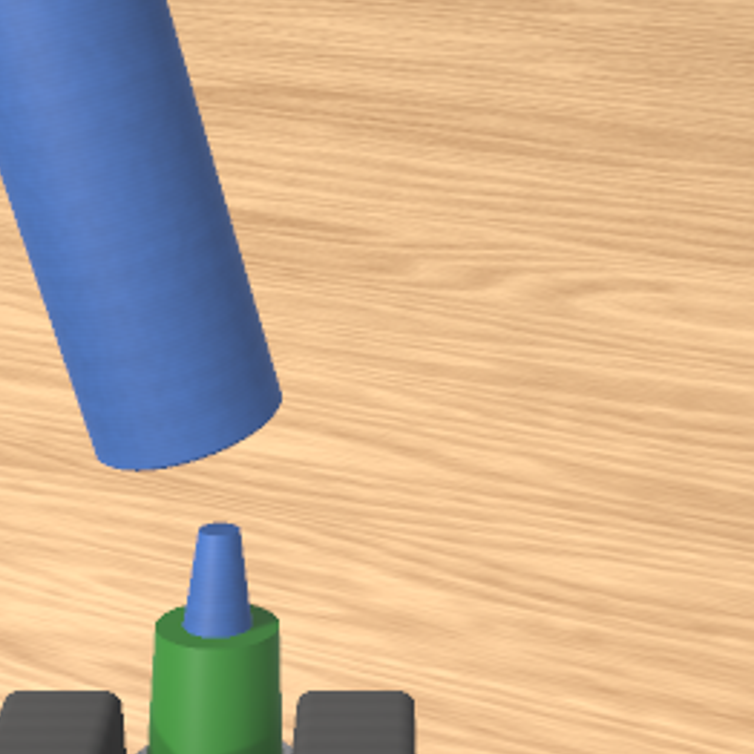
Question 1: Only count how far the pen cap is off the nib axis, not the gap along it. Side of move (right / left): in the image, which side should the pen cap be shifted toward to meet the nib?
Right

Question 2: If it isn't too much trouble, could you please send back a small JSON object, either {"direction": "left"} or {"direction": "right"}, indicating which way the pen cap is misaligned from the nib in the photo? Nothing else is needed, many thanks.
{"direction": "left"}

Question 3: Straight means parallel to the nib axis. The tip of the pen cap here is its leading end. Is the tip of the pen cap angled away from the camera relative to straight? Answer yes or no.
yes

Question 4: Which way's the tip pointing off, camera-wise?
Away from the camera.

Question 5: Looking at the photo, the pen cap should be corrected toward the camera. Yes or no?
Yes

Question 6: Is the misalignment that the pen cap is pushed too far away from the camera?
Yes

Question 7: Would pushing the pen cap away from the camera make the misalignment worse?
Yes

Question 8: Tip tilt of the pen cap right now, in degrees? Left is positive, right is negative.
-17°
